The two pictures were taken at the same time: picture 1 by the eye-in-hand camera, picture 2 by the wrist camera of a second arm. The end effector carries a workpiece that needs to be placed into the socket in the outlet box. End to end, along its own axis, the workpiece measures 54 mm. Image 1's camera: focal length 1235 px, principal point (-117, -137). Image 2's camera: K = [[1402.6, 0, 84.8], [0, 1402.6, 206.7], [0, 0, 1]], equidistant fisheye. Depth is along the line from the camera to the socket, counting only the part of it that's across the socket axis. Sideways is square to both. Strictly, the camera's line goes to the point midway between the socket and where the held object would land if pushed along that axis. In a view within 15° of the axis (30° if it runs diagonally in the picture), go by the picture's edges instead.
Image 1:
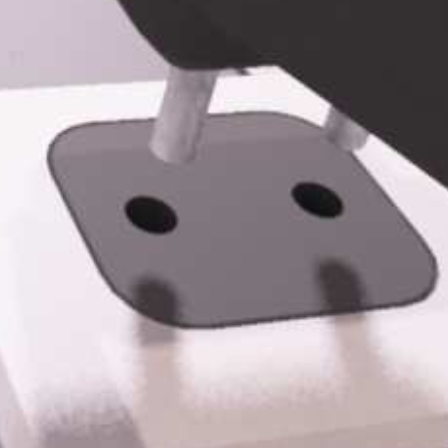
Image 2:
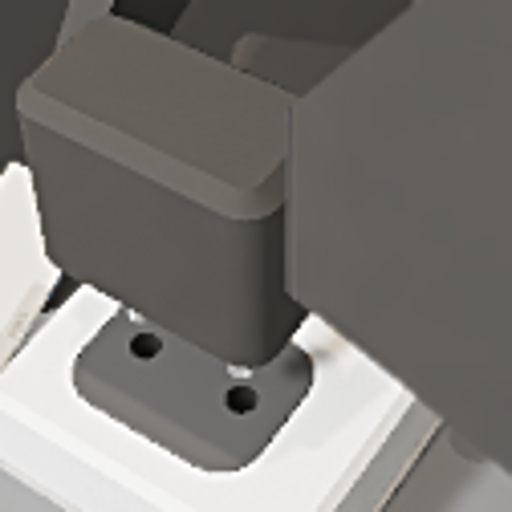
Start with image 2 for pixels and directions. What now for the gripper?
It's lined up and straight, so push it straight in.
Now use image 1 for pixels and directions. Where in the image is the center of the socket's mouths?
(235, 207)
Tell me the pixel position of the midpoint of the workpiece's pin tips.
(258, 146)
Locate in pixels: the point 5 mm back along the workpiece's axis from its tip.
(271, 106)
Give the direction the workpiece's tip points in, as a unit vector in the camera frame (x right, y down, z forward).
[-0.11, 0.88, 0.47]
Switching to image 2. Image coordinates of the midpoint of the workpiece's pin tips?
(191, 341)
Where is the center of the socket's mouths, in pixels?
(192, 372)
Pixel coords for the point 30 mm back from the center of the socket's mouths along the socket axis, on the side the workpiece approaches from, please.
(183, 256)
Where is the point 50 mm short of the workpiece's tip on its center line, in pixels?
(174, 117)
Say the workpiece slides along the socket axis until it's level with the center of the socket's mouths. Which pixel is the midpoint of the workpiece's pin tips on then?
(193, 370)
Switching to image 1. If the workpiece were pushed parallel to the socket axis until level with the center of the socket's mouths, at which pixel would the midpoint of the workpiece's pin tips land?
(237, 209)
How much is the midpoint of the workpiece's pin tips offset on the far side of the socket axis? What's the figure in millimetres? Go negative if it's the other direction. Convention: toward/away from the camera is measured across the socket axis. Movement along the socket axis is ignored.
0
